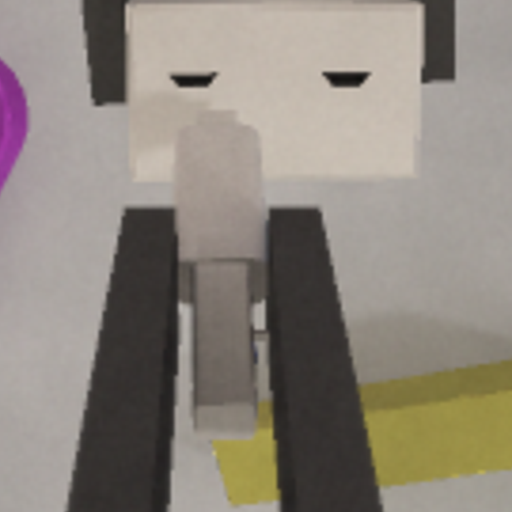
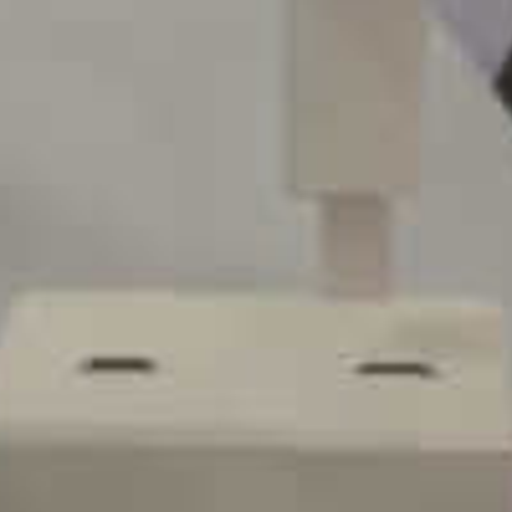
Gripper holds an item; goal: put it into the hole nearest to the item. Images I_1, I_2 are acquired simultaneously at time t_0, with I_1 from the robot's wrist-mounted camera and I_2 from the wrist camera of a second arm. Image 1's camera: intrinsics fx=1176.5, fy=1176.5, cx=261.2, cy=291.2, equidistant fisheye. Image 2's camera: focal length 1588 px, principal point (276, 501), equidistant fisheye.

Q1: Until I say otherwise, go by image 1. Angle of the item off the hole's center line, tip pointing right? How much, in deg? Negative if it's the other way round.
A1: 0
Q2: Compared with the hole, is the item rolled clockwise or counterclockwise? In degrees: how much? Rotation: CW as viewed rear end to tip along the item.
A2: 0°
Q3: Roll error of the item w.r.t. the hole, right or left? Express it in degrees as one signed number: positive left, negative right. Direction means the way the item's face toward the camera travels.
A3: 0
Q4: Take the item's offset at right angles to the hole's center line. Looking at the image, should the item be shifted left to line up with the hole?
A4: Yes
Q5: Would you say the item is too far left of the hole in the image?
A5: No
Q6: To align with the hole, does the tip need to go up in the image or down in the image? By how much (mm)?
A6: 5 mm up
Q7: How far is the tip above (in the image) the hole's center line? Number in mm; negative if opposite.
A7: -5
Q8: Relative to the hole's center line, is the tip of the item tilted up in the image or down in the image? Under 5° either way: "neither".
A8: Up
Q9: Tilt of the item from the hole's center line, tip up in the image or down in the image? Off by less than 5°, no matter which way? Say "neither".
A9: Up
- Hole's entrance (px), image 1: (193, 80)
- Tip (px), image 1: (216, 114)
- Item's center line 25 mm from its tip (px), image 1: (218, 199)
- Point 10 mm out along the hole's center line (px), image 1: (192, 89)
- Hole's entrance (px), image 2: (395, 368)
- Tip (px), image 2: (355, 300)
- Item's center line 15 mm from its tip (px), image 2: (357, 147)
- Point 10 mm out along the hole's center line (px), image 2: (398, 272)
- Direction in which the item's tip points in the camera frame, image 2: [-0.01, 0.99, 0.17]
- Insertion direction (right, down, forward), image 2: [0.00, 0.85, 0.52]
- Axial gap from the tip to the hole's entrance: 5 mm
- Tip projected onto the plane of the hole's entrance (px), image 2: (354, 344)
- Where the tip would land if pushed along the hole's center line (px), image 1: (216, 109)
